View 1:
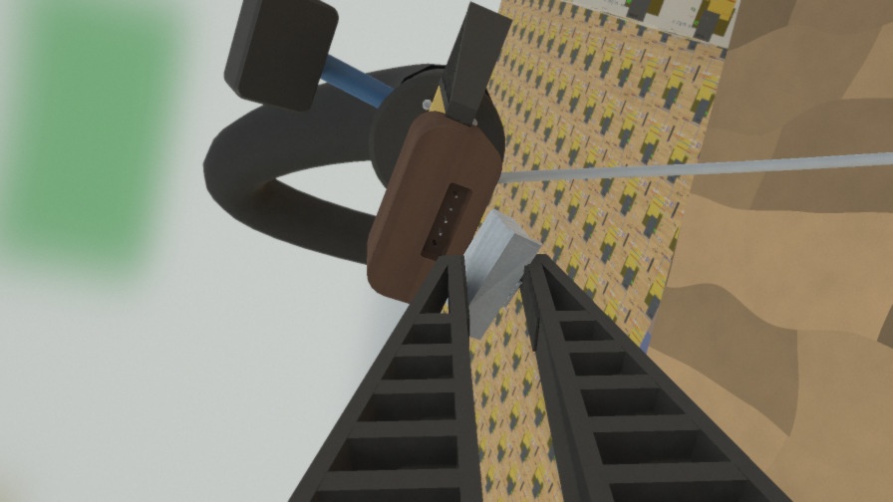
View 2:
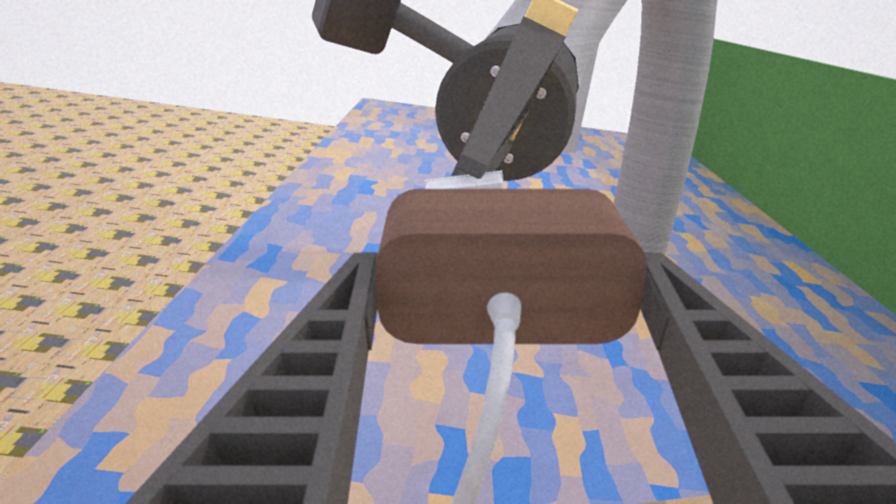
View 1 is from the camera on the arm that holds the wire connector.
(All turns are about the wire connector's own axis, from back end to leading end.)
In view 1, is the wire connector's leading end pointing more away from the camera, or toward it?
away

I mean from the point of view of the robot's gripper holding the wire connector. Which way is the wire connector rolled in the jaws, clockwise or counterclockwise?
clockwise
